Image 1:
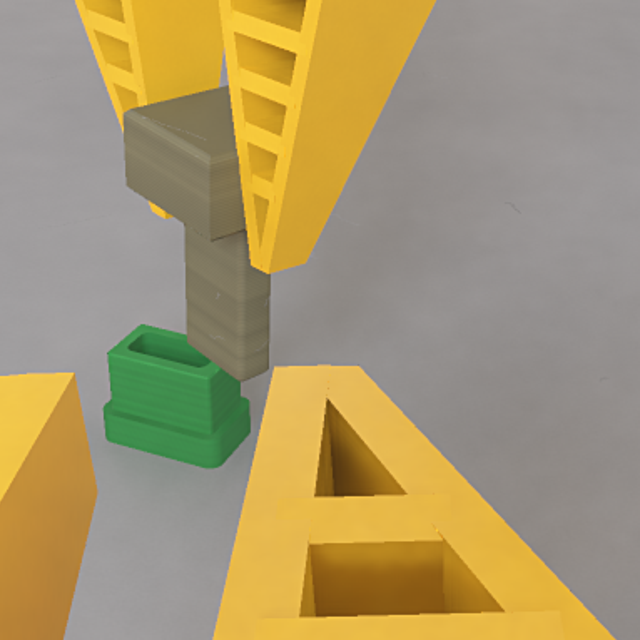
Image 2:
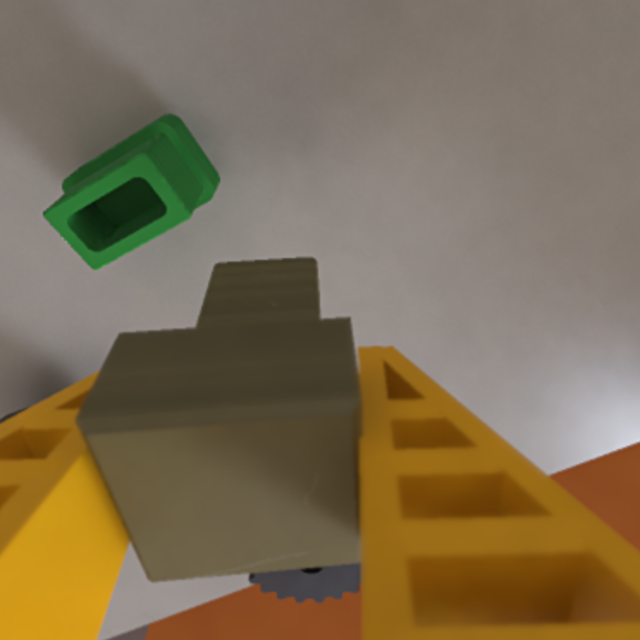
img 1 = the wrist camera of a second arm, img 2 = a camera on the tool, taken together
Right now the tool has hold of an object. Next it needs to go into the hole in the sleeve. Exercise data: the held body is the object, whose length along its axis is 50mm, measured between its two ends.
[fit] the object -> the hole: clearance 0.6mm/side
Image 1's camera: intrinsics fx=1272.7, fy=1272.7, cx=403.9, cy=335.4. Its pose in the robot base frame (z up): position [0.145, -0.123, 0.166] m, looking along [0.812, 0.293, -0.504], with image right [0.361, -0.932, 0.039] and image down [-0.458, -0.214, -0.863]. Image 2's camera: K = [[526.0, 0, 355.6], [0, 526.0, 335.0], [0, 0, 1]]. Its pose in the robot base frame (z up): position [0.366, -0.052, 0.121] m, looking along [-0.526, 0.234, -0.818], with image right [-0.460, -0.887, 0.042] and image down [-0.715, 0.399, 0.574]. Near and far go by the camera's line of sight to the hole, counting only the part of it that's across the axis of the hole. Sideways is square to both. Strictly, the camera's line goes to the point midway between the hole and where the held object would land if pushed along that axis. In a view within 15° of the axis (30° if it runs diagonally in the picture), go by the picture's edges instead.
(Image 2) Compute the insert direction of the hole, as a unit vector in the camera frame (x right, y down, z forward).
[-0.04, -0.57, 0.82]

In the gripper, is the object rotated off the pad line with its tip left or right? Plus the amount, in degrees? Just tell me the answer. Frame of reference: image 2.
Left, 4°

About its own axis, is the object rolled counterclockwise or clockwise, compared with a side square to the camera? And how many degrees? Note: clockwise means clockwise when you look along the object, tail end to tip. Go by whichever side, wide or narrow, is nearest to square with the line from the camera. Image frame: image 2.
Counterclockwise, 13°

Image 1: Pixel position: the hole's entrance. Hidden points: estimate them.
(173, 349)

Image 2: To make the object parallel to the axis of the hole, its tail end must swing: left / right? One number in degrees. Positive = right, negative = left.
-2

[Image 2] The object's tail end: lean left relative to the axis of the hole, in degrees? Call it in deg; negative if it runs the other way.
-2

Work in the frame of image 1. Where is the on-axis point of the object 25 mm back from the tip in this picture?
(227, 245)

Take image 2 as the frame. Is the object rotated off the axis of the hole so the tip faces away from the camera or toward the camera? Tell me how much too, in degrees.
Away, 2°

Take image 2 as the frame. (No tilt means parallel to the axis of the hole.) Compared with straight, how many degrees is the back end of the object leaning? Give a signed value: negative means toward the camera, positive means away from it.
-2°

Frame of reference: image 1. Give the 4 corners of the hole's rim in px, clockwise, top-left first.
(124, 349), (145, 331), (222, 350), (203, 369)

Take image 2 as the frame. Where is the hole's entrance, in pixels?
(116, 215)

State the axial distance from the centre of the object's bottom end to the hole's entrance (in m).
0.0143 m

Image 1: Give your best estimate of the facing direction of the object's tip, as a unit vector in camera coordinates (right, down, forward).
[-0.07, 0.85, 0.53]

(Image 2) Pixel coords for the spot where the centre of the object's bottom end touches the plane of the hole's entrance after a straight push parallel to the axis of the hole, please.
(274, 241)

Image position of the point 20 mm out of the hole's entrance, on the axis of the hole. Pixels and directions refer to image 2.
(76, 263)

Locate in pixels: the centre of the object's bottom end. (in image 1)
(227, 359)

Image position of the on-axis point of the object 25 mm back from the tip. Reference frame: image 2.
(258, 359)

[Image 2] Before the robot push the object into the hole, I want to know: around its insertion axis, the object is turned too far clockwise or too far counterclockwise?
Too far clockwise

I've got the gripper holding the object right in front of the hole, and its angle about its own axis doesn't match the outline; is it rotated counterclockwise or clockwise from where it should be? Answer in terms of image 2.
It's rotated 26° clockwise from where it should be.

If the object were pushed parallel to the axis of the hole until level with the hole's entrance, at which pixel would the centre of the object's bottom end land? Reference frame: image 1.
(229, 420)

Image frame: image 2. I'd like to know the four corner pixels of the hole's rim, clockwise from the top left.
(62, 219), (141, 172), (171, 211), (94, 255)

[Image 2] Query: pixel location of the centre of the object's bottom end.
(267, 275)
